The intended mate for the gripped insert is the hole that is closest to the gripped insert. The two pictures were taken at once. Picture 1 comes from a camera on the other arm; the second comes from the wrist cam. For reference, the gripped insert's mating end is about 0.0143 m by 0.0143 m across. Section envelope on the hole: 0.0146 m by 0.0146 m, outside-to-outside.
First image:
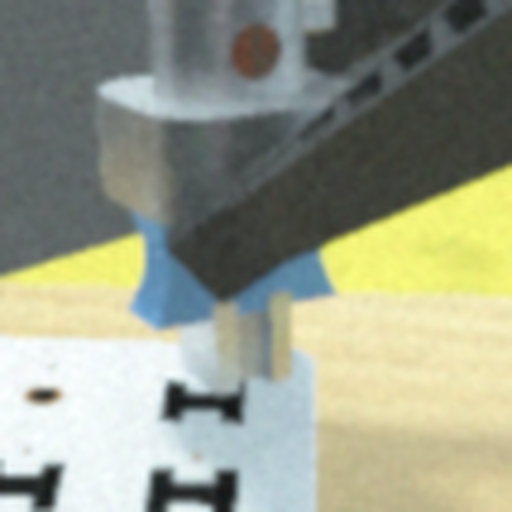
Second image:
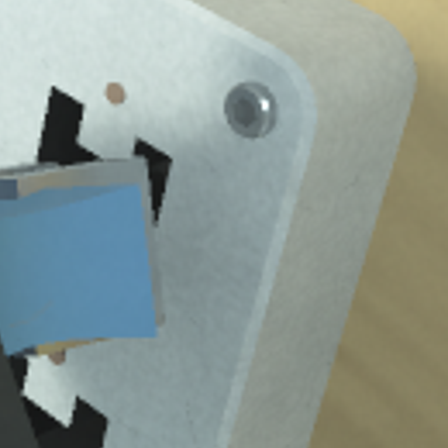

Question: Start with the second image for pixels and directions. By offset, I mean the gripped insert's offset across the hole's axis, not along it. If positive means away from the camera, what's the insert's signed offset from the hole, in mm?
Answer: -3.7 mm
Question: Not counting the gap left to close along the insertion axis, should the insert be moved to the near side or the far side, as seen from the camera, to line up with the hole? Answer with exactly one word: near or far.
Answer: far
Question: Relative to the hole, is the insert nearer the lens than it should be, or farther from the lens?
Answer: Nearer
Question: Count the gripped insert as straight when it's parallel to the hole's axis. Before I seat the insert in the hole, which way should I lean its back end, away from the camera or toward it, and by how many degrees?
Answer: Away from the camera, by 4.0 degrees.
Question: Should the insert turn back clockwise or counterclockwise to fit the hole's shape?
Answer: clockwise
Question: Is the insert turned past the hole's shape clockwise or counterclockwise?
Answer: counterclockwise
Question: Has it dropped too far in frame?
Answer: Yes
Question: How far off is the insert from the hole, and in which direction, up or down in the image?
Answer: 4.2 mm down
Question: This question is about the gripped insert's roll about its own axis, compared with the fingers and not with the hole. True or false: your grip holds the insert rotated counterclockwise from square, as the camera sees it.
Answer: True
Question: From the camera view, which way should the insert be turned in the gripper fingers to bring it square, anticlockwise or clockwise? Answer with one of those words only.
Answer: clockwise
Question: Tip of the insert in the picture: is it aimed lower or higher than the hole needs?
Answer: lower
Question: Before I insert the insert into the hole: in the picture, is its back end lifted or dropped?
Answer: Lifted
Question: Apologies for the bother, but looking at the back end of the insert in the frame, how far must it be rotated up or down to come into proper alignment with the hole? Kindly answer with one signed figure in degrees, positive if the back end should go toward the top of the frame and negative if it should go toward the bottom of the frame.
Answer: -6.9°
